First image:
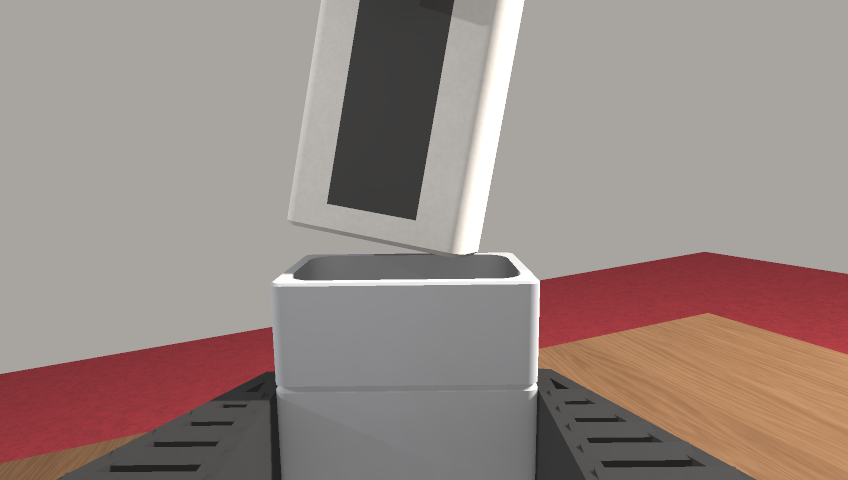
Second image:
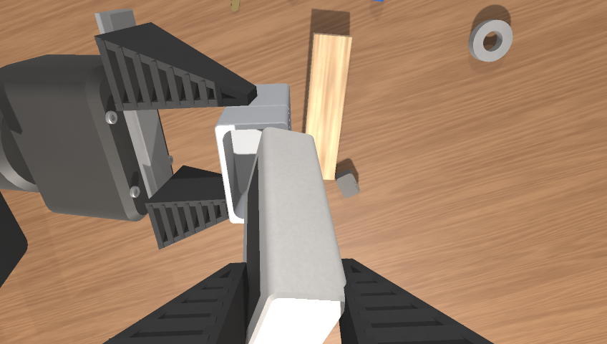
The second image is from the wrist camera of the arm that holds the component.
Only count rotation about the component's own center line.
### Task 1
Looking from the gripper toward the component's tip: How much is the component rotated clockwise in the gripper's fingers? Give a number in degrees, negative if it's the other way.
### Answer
+18
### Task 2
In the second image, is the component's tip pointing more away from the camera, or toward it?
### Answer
away
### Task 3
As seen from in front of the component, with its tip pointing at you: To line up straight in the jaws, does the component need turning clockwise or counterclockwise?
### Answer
clockwise
